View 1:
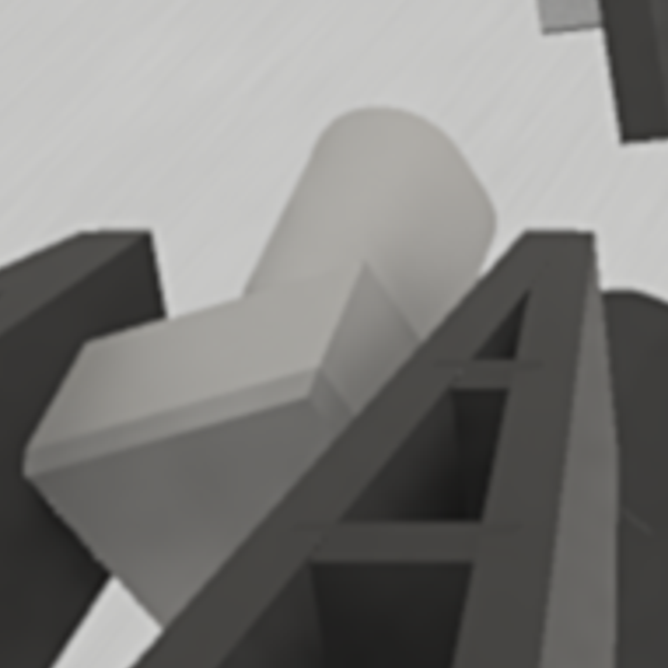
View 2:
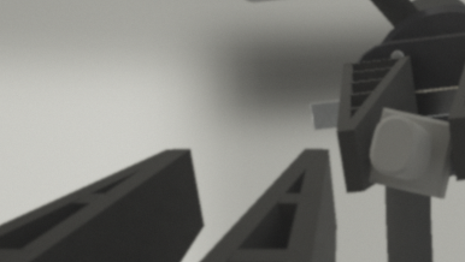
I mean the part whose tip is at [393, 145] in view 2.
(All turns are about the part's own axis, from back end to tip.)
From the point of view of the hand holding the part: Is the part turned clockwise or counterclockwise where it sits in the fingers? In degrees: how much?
19 deg counterclockwise
